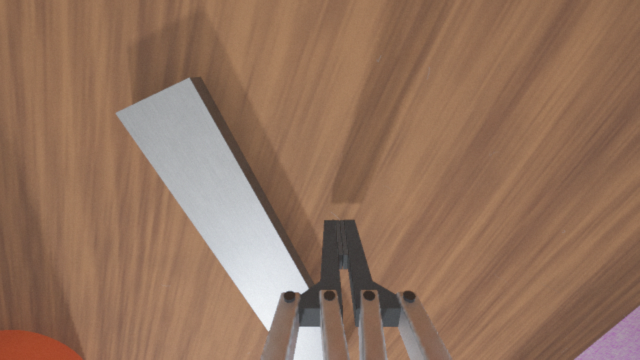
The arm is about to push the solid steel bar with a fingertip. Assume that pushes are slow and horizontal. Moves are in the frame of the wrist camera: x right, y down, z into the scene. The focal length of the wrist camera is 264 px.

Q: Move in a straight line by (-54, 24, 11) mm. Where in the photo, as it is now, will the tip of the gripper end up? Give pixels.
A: (252, 261)

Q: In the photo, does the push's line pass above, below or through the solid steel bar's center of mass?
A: Through it

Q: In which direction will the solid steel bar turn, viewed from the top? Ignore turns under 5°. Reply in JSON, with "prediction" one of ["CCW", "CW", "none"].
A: {"prediction": "none"}
